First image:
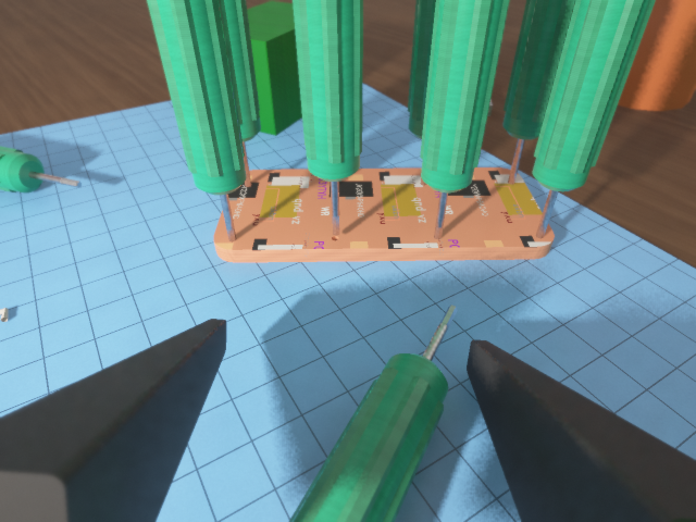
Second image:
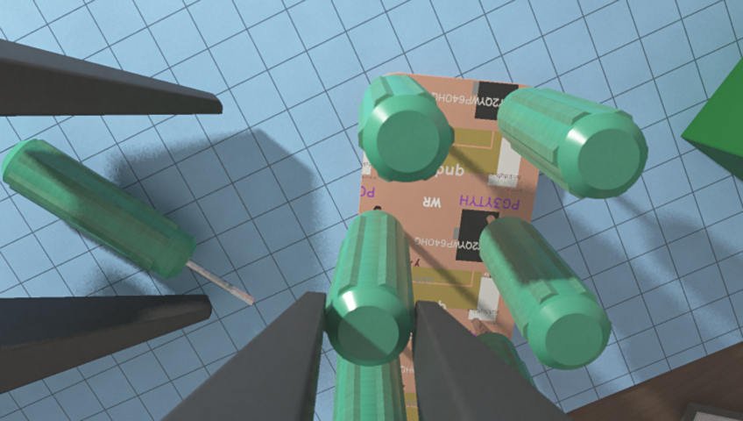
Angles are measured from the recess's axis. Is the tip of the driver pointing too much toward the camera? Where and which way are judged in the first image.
No
